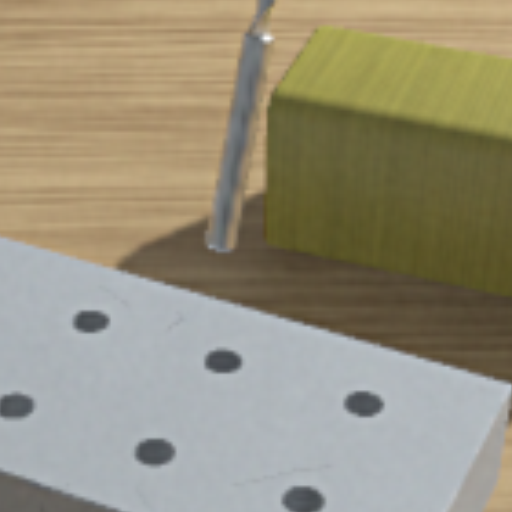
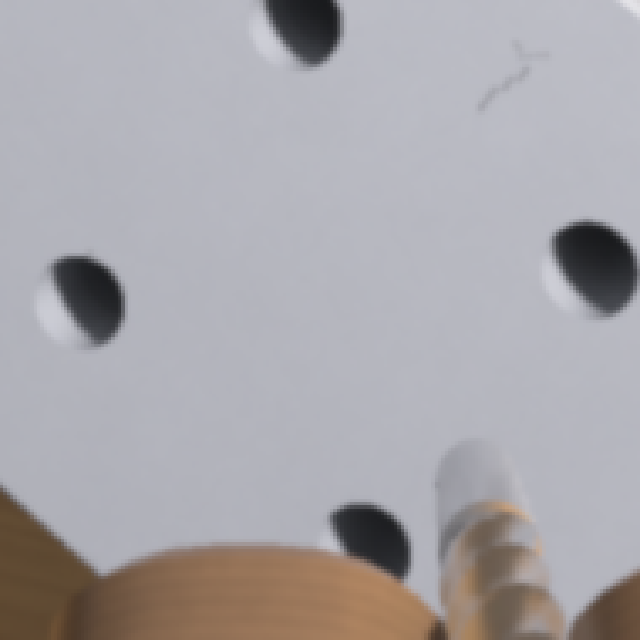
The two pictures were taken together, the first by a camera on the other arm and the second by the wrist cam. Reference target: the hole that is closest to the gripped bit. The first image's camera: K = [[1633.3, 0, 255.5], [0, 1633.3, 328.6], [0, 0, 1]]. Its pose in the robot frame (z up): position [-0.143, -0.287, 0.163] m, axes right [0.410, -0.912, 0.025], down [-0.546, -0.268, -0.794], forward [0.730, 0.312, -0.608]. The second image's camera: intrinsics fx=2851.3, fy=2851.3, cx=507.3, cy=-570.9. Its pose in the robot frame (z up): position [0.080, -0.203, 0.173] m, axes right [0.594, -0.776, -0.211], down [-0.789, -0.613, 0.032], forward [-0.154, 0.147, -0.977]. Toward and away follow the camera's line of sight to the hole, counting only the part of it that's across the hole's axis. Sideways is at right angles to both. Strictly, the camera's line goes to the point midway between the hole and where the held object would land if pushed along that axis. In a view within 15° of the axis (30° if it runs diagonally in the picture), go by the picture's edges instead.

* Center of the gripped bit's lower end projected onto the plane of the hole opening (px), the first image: (217, 376)
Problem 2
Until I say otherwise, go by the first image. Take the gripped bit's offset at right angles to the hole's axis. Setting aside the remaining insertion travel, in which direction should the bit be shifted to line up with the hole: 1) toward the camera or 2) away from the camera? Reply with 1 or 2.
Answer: 2
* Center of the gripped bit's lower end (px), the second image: (476, 481)
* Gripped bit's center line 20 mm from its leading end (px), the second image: (485, 530)
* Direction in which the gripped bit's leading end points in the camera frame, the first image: [-0.18, 0.94, 0.30]
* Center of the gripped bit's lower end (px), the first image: (219, 247)
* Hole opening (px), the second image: (590, 270)
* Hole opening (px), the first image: (223, 361)
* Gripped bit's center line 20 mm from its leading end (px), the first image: (247, 98)
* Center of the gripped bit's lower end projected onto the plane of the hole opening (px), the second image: (564, 326)
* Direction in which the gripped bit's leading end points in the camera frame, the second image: [-0.03, 0.26, 0.97]
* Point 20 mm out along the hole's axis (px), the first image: (225, 244)
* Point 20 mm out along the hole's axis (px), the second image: (514, 402)
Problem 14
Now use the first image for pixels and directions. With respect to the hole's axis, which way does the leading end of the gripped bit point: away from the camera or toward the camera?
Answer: Toward
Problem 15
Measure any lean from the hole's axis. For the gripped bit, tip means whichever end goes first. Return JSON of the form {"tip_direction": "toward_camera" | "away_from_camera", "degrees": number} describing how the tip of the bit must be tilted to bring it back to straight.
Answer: {"tip_direction": "away_from_camera", "degrees": 20}
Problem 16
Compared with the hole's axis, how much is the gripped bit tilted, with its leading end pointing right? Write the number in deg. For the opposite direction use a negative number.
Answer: -9
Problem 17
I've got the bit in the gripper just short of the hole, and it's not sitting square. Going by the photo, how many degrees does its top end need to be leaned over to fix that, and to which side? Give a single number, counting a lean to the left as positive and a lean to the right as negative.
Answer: 9°
